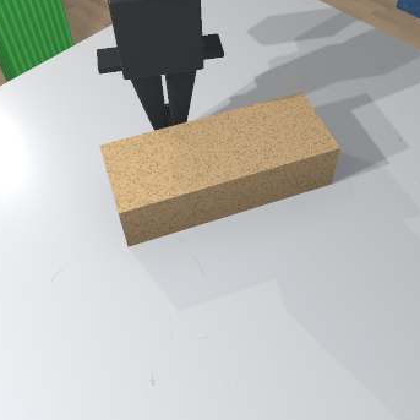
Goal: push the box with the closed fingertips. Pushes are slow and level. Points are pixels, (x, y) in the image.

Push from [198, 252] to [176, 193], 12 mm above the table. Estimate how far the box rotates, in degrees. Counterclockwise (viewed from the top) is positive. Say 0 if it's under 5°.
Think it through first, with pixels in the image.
In the image, it goes mostly up.
The center of mass is at [219, 165]. Projected to the push's height, it's at [219, 173].
The push's line passes left of the center of mass.
Pushing up, left of the center of mass, turns it clockwise.
Answer: -19
